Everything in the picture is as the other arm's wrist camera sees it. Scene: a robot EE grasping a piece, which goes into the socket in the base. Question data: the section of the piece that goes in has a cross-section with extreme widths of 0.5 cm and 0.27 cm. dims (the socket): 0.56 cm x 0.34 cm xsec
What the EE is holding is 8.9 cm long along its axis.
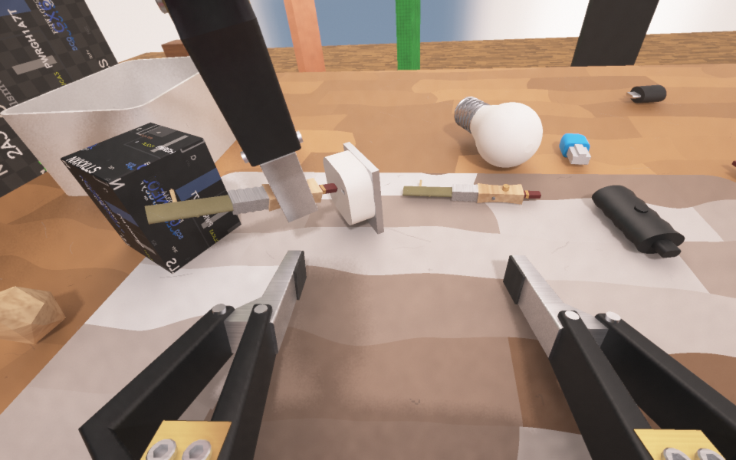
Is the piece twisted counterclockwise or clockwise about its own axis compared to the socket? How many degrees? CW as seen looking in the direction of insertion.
Unclear from this view: probably between 30.0 degrees clockwise and 23.0 degrees counterclockwise. I'd look again from closer, or from another side.
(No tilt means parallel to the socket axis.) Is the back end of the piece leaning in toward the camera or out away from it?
toward
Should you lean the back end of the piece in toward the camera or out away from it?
away
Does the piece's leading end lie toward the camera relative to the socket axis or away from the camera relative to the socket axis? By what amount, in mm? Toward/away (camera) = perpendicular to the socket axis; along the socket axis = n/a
Can't tell exactly from this view: probably between 0.0 mm and 10.0 mm away. I'd look again from closer, or from another side.
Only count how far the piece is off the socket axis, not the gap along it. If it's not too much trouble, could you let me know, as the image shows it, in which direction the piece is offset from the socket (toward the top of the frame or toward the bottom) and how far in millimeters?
Toward the top of the frame, 3.1 mm
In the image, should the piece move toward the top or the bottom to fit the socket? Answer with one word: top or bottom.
bottom
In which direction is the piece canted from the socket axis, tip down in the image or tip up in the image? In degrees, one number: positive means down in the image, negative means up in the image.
8.6
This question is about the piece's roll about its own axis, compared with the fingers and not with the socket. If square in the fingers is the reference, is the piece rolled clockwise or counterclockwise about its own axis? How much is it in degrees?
Hard to tell from this view: somewhere between 33.0 degrees clockwise and 20.0 degrees counterclockwise. A closer look or another angle would help.
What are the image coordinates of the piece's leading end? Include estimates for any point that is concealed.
[335, 187]
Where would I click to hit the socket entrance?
[342, 191]
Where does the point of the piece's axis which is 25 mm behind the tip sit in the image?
[293, 193]
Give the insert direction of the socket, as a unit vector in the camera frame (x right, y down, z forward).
[0.89, -0.34, 0.30]
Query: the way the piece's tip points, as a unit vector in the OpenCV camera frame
[0.82, -0.20, 0.54]
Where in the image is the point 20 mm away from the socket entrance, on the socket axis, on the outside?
[308, 202]
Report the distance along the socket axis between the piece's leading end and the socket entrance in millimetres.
2.6 mm
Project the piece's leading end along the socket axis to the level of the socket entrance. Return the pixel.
[339, 186]
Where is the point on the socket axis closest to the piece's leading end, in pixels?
[338, 192]
